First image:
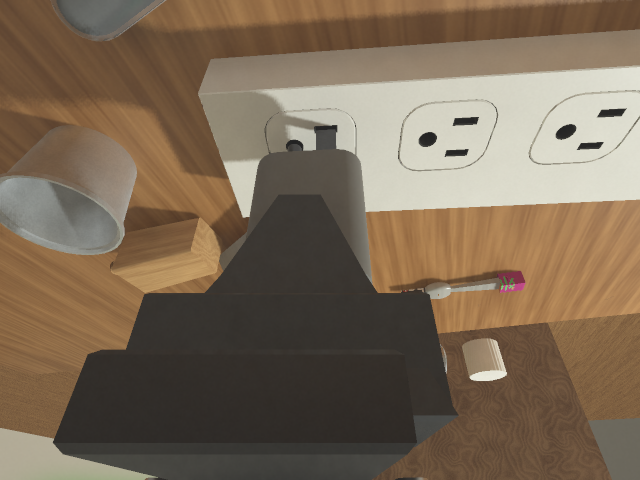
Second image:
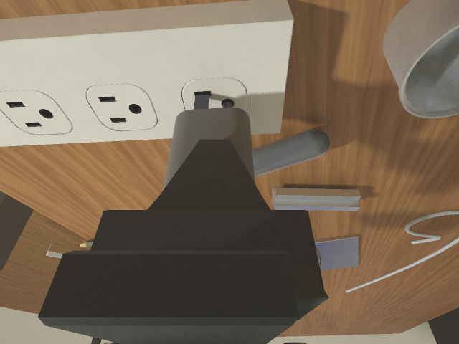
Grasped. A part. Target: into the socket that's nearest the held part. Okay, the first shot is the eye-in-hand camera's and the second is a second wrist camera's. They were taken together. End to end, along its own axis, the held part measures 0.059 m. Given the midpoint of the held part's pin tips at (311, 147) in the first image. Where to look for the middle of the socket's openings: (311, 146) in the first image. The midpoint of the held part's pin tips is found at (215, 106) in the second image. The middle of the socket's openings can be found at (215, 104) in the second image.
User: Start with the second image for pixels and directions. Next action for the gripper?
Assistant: It's lined up and straight, so slide it straight in.
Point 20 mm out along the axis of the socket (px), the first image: (310, 187)
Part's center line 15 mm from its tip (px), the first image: (311, 178)
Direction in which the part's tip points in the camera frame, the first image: [0.01, -0.79, 0.61]
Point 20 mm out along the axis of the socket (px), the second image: (213, 134)
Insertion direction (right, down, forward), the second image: [0.00, -0.79, 0.61]
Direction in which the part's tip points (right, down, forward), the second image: [-0.01, -0.79, 0.61]
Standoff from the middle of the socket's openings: 1.1 mm
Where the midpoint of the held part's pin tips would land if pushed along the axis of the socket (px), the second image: (215, 104)
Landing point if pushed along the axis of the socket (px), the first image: (312, 145)
